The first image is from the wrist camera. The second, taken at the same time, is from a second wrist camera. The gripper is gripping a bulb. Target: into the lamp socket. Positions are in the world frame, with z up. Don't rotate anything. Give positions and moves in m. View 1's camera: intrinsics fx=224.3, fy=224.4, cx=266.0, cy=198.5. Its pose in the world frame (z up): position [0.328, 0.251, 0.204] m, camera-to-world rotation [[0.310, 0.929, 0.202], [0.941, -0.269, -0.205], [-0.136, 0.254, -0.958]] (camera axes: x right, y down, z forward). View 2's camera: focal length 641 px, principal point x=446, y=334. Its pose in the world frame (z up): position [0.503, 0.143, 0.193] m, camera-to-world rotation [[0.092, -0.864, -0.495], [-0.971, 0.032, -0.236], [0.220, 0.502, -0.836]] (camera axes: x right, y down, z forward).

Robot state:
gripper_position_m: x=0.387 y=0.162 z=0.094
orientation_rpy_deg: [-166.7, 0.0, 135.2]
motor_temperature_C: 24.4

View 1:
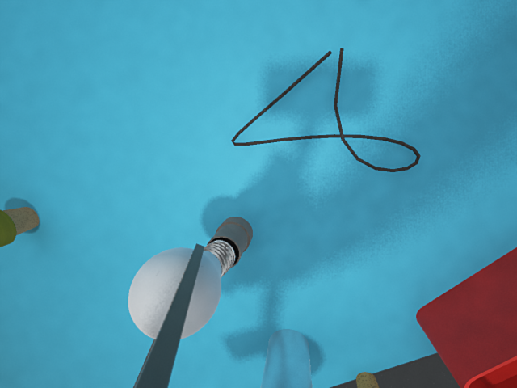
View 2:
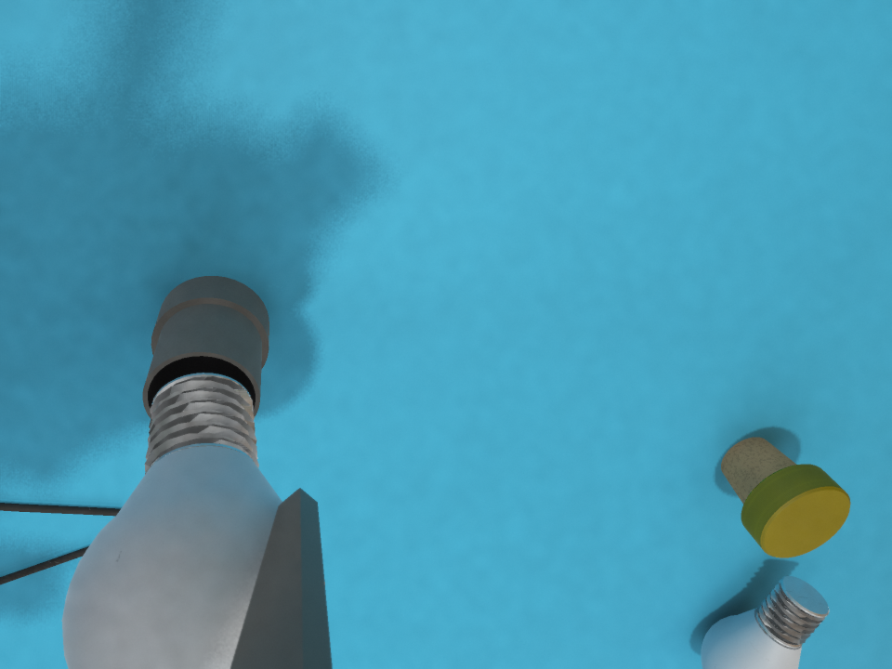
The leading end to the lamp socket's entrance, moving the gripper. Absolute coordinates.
x=0.387 y=0.162 z=0.091

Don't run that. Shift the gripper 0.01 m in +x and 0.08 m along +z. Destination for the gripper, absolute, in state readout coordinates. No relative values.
x=0.397 y=0.162 z=0.174
